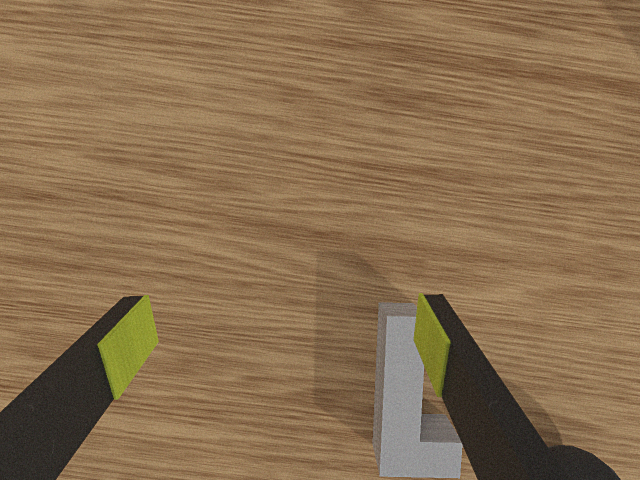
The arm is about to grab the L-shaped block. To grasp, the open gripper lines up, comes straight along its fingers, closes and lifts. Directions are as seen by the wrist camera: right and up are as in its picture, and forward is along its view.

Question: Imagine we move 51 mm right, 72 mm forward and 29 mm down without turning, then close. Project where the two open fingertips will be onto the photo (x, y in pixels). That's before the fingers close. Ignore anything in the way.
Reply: [327, 341] and [474, 340]

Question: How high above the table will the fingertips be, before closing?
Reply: 21 mm

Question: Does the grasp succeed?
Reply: Yes.

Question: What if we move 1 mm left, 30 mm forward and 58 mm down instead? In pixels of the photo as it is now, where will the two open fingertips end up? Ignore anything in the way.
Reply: [191, 453] and [389, 452]

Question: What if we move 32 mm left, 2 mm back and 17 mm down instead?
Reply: [36, 381] and [303, 380]

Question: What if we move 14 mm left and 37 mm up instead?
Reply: [103, 188] and [364, 187]
